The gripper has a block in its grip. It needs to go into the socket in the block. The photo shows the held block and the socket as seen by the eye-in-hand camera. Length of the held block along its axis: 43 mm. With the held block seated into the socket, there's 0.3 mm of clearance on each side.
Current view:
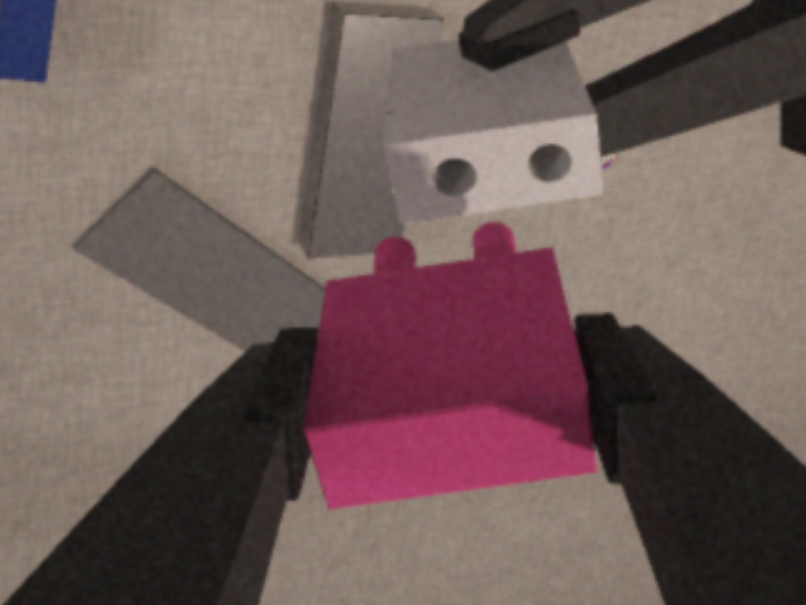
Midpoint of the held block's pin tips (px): (444, 244)
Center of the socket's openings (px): (502, 170)
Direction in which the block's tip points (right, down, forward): [-0.03, -0.42, 0.91]
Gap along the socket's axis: 8.5 mm
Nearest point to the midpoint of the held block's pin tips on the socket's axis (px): (506, 197)
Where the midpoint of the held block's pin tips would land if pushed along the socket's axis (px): (443, 215)

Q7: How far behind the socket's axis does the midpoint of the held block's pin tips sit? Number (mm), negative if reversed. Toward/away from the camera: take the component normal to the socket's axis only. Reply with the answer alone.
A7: +8.0

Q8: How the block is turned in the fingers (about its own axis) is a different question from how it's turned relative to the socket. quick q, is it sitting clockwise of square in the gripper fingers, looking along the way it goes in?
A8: no

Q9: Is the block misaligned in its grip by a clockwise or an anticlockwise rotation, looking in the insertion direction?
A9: Anticlockwise

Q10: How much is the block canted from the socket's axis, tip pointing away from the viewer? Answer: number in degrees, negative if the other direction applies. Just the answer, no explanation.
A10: -0.1

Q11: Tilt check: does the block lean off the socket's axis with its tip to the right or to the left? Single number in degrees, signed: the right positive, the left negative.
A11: -0.4
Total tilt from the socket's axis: 0.4 degrees
